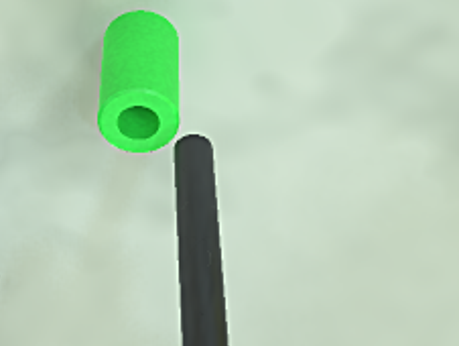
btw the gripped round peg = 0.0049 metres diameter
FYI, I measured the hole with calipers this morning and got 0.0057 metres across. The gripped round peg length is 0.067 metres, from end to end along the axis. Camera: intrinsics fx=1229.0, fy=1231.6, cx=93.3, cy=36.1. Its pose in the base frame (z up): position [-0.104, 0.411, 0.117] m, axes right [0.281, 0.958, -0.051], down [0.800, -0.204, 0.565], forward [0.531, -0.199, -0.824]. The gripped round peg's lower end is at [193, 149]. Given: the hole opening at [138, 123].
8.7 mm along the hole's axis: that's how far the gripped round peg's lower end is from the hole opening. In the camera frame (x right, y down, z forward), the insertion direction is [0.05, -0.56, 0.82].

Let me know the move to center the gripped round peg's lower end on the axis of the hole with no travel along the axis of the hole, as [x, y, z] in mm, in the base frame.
[0.9, -7.5, 0.0]
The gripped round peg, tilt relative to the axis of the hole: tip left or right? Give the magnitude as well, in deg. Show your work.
Tip at [193, 149]
30 mm back along its center line: [204, 337]
If it were straight, that would be at [197, 333]
The difference has a component of 7.3 px right
At about 9.62 px/mm, that's 7.3 / 9.62 = 0.8 mm
Its tail end leans asin(0.8 / 30) = 2° that way, so its tip points left
Answer: 2° left
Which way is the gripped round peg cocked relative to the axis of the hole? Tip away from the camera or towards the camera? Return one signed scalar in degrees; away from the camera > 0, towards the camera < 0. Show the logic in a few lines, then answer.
If it were straight, the gripped round peg would be seen about 40° from end-on
It's seen about 41° from end-on
Its tail end leans 41 - 40 = 1° away from the camera, so its tip points towards the camera
Answer: -1
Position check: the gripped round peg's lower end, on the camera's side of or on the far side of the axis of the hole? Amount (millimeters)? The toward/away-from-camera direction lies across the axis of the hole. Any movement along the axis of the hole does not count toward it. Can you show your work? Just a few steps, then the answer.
Tip at [193, 149], hole at [138, 123]
Gap along the axis ≈ 8.7 mm
Pushed straight in, it lands at [192, 106]
Its miss has a component of 17.0 px towards the camera
Scale that way ≈ 6.04 px/mm
Offset = 17.0 / 6.04 = 2.8 mm
Answer: 2.8 mm to the camera's side
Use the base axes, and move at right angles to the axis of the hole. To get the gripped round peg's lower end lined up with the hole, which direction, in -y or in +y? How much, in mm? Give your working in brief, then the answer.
Move right ≈ -7.0 mm, along [0.25, 0.97, 0.00]
Move away from the camera ≈ 2.8 mm, along [0.97, -0.25, 0.00]
y: -7.0 × 0.97 + 2.8 × -0.25 = -7.5 mm
Answer: 7.5 mm -y
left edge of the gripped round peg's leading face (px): [173, 149]
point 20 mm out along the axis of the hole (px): [134, 228]
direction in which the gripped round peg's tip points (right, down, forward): [0.03, -0.58, 0.82]
